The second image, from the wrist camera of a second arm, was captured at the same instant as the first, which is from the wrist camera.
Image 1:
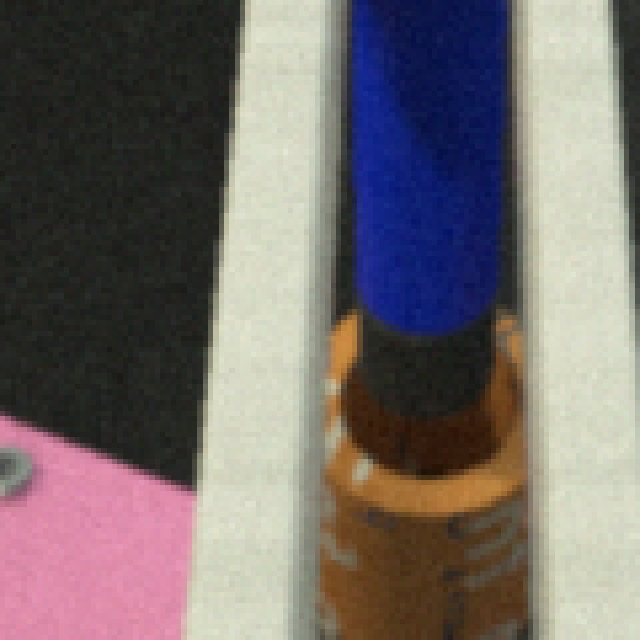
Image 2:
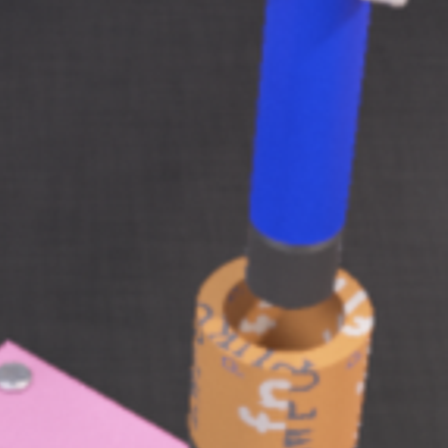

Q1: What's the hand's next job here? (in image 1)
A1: It's lined up and straight, so push it straight in.
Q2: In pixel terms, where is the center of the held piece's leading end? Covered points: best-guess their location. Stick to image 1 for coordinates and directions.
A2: (427, 371)
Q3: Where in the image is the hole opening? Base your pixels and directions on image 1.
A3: (430, 398)
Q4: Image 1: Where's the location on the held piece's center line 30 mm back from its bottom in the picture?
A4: (429, 35)
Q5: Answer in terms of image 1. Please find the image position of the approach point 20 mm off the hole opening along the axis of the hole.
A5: (432, 185)
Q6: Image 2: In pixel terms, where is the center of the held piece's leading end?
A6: (289, 285)
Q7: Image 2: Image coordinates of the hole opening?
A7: (284, 310)
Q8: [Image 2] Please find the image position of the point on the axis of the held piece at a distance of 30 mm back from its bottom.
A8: (315, 36)
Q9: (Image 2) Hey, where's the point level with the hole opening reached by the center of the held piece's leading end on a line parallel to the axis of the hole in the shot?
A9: (287, 309)
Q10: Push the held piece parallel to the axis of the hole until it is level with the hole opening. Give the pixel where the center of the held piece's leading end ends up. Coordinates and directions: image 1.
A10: (426, 402)
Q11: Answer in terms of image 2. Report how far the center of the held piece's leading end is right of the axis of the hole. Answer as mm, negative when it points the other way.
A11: 0
